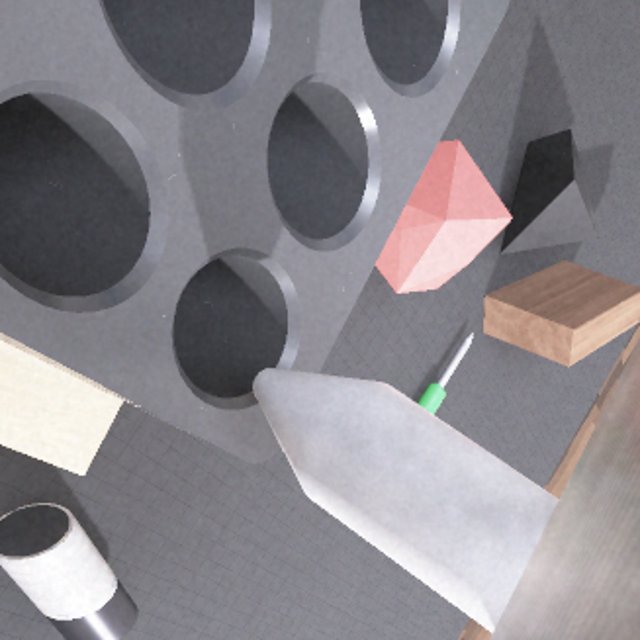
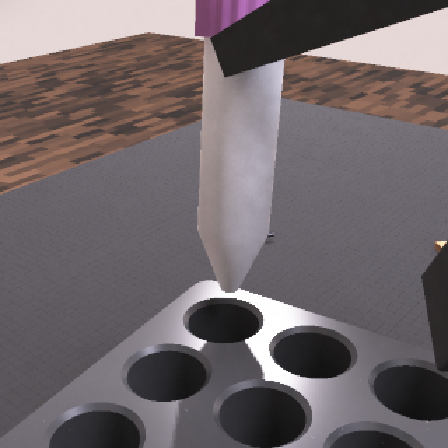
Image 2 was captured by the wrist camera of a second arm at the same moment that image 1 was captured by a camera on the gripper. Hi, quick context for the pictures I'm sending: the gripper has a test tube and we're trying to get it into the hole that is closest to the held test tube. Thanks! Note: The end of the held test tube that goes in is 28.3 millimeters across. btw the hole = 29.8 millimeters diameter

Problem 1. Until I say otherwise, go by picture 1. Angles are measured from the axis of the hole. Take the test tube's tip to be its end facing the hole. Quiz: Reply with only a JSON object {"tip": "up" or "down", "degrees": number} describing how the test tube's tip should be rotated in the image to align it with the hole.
{"tip": "down", "degrees": 9}
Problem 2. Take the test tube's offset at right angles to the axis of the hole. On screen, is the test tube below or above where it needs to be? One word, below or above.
below
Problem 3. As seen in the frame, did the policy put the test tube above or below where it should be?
Below
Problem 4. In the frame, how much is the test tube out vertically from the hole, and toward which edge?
8 mm, toward the bottom edge
